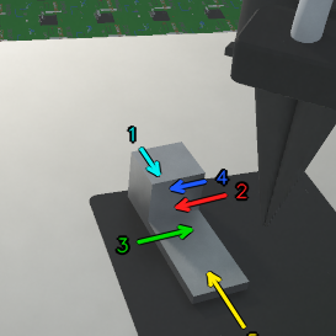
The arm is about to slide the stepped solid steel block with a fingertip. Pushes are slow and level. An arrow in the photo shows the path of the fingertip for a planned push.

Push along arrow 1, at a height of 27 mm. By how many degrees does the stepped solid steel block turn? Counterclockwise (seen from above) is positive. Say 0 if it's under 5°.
0

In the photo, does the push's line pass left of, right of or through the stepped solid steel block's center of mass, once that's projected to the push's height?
Through it

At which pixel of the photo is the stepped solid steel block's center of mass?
(172, 202)

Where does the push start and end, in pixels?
From (141, 149) to (158, 173)
